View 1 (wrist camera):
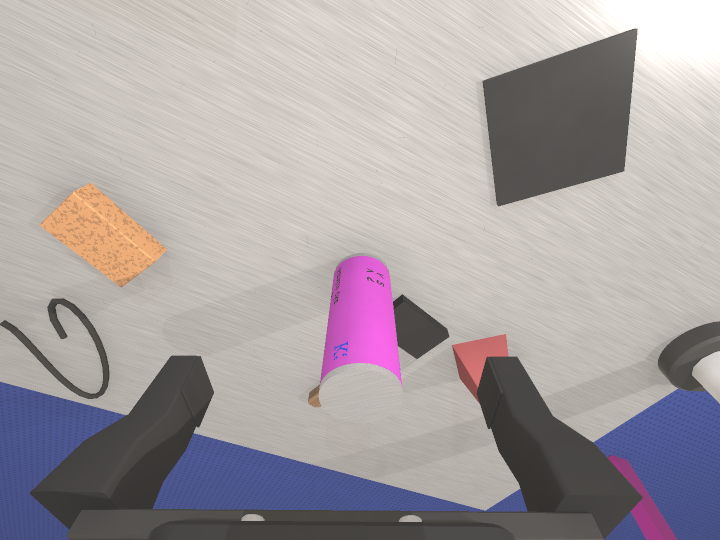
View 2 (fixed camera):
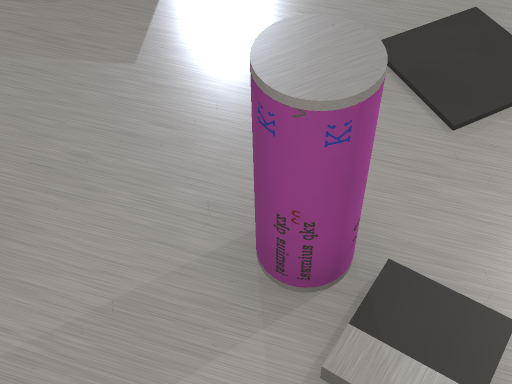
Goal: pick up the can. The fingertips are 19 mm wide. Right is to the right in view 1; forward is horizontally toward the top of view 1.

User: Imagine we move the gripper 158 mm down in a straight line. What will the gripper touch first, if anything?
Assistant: Nothing
